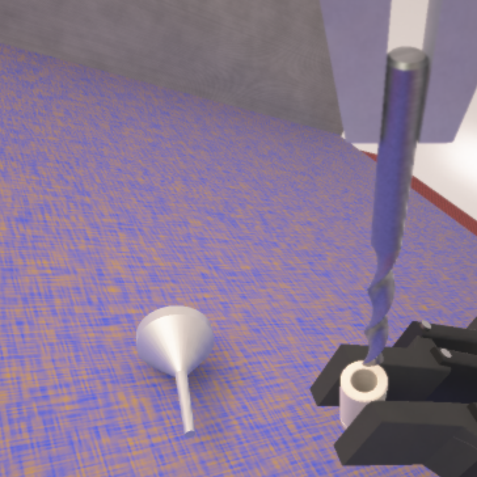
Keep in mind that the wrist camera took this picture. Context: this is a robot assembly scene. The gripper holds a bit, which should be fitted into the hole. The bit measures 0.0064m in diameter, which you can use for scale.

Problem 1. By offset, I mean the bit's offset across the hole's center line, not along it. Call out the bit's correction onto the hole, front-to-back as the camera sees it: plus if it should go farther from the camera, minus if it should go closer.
-0.7 mm
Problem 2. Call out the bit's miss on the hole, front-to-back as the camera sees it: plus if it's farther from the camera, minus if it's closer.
+0.7 mm
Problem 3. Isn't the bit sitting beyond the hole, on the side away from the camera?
Yes
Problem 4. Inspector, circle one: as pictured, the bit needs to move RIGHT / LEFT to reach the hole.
Left
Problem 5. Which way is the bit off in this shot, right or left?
It's off to the right.
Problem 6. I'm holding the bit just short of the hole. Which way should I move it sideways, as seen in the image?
Left.
